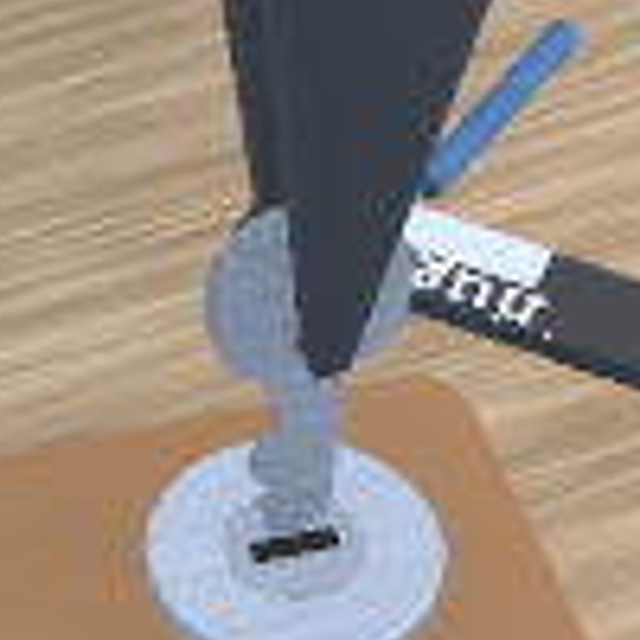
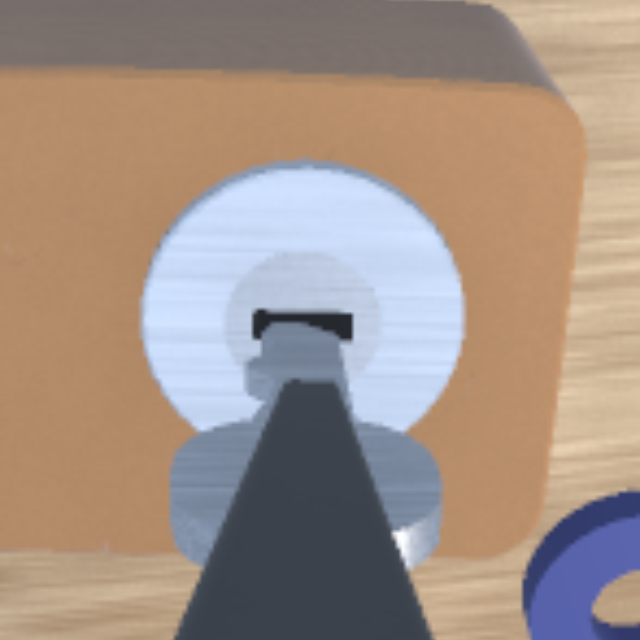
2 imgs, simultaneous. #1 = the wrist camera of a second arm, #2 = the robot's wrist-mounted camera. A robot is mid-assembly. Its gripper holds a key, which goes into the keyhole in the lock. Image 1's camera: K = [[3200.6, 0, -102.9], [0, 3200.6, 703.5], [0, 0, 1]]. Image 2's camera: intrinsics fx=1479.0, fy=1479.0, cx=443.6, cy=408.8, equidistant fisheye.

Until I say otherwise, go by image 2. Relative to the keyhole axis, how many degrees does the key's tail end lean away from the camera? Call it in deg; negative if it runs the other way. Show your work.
If it were straight, the key would be seen about 24° from end-on
It's seen about 22° from end-on
Its tail end leans 24 - 22 = 2° nearer to the camera, so its leading end points further from the camera
Answer: -2
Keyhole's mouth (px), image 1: (294, 545)
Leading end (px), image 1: (281, 528)
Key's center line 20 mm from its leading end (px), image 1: (297, 383)
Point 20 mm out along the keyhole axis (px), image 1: (307, 410)
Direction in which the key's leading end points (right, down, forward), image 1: [0.01, 0.66, 0.75]
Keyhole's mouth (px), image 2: (303, 325)
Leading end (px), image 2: (287, 335)
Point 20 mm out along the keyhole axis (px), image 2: (306, 423)
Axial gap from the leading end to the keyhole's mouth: 2.9 mm
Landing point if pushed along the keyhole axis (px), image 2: (287, 323)
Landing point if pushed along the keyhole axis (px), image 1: (279, 546)
